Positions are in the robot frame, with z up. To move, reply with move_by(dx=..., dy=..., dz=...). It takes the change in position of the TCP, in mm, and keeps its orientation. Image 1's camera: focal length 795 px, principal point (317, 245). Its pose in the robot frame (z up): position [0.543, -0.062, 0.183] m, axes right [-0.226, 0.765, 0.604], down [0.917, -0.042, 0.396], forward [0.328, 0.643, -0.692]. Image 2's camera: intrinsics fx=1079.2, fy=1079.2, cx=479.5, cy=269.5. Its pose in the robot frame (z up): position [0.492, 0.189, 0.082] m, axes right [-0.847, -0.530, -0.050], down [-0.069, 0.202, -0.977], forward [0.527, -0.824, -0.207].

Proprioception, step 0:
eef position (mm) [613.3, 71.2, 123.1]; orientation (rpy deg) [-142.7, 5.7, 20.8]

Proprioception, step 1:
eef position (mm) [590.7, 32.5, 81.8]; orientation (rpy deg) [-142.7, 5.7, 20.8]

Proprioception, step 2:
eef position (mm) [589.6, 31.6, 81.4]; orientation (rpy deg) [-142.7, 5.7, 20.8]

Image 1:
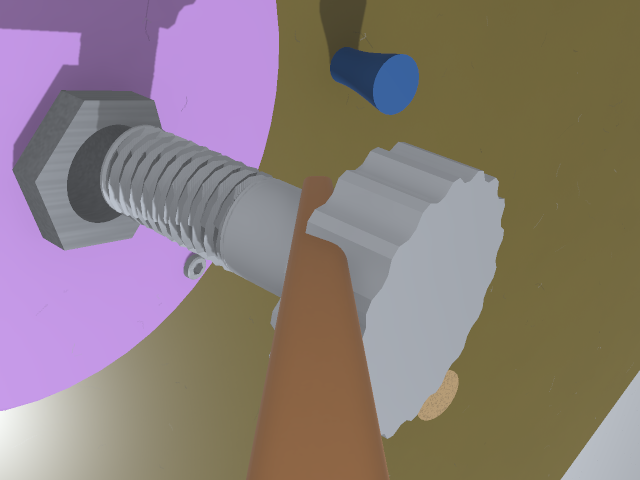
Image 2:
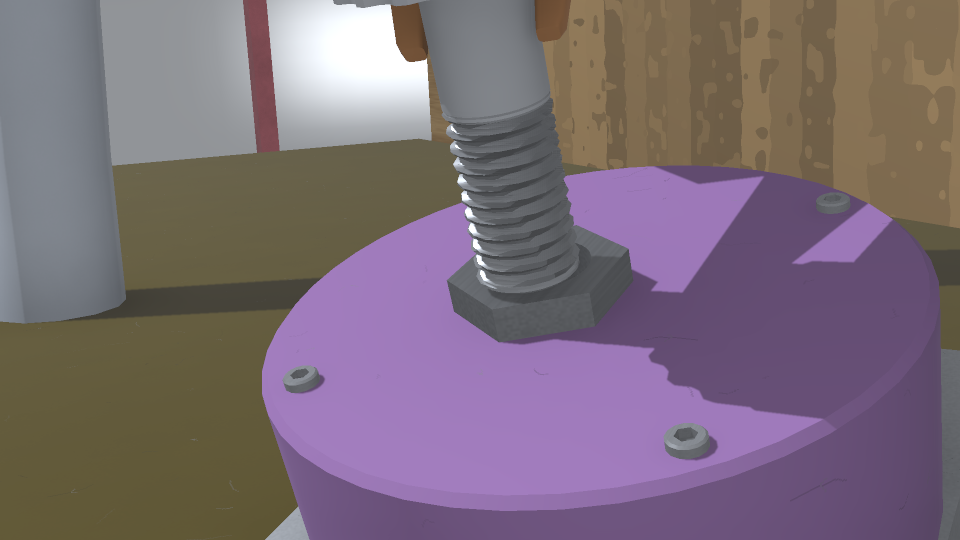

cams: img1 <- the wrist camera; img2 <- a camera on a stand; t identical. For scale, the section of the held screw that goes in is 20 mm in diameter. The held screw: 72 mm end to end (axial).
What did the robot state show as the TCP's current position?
[589.6, 31.6, 81.4]
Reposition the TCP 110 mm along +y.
move_by(dx=0.0, dy=110.0, dz=0.0)
